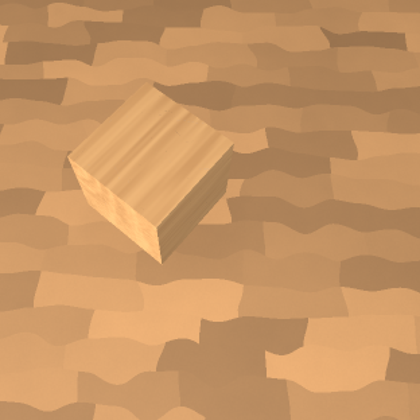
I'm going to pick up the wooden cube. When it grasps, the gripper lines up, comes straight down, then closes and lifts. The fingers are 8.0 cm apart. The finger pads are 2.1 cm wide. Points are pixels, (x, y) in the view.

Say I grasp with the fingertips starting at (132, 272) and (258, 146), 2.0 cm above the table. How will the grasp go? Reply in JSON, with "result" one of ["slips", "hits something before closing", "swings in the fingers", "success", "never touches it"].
{"result": "success"}
